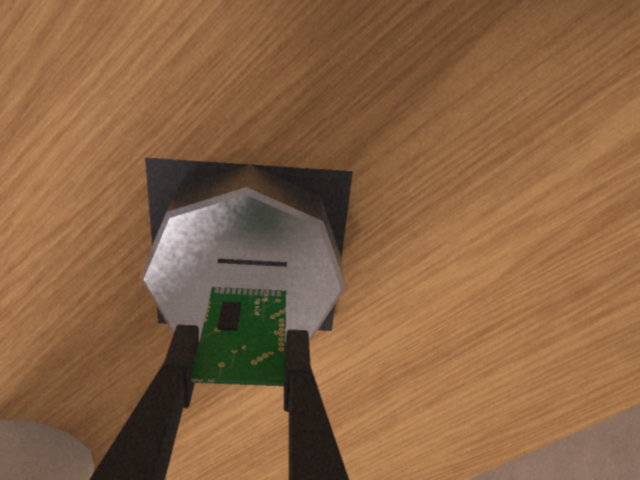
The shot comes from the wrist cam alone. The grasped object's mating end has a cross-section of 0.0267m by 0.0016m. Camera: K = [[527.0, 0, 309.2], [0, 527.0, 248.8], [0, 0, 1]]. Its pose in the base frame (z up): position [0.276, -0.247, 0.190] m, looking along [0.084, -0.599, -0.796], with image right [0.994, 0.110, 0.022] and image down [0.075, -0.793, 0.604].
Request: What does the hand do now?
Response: It's lined up and straight, so slide it straight in.
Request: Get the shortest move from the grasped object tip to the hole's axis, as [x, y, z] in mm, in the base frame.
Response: [-0.1, -0.1, 0.0]
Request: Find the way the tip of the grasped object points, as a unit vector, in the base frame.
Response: [0.01, -0.12, -0.99]
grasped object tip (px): (249, 290)
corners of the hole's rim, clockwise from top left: (217, 258), (287, 262), (287, 266), (217, 263)
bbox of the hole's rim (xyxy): [217, 258, 287, 266]
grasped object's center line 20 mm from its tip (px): (245, 325)
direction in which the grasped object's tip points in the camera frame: [-0.03, -0.51, 0.86]
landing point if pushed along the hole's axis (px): (252, 262)
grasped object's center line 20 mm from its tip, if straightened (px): (245, 325)
